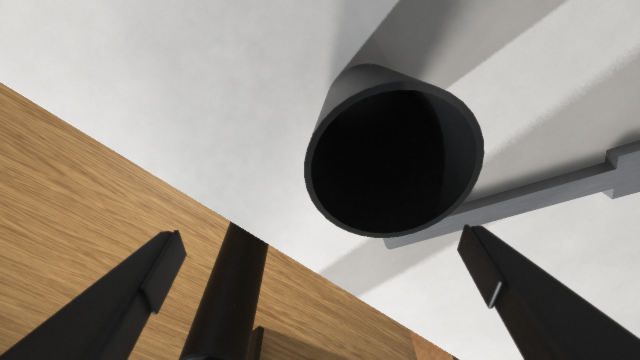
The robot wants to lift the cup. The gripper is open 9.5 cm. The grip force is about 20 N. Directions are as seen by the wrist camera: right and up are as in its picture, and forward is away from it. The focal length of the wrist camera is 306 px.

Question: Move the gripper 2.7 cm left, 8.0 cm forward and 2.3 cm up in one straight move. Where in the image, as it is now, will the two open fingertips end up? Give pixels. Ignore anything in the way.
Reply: (197, 176) and (354, 173)

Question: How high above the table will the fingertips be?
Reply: 7.4 cm

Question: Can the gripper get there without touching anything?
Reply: Yes

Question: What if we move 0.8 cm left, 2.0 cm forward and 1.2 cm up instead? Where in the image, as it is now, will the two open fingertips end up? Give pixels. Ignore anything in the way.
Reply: (185, 201) and (418, 197)

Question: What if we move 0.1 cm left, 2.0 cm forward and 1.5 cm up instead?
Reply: (202, 196) and (435, 192)

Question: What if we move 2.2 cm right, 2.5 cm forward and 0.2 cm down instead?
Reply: (260, 235) and (484, 231)

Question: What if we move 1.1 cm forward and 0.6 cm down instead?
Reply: (196, 251) and (446, 247)
